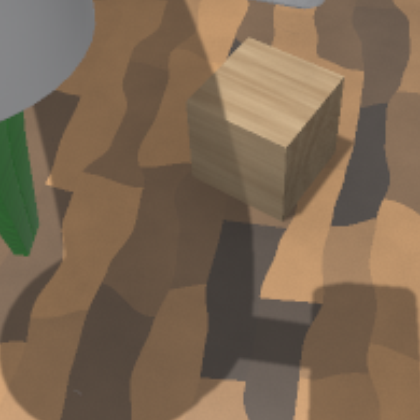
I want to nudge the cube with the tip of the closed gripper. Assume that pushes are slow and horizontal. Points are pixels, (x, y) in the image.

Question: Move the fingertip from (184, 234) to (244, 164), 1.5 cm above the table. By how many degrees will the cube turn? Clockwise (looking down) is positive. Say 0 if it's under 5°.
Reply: 0
